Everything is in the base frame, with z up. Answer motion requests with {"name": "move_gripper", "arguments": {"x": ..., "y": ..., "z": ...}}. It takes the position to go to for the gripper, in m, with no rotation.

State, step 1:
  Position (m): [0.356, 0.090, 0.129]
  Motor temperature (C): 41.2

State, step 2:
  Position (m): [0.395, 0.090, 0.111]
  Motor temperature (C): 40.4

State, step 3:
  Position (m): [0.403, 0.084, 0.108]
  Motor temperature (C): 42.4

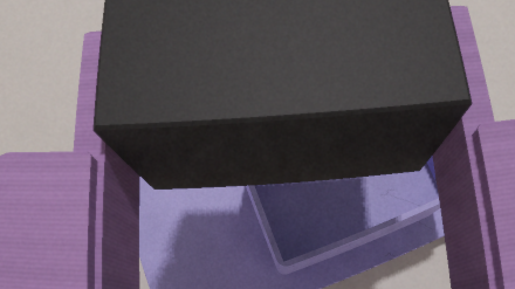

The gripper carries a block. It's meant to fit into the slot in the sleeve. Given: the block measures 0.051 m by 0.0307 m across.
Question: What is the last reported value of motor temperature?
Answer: 42.4 C
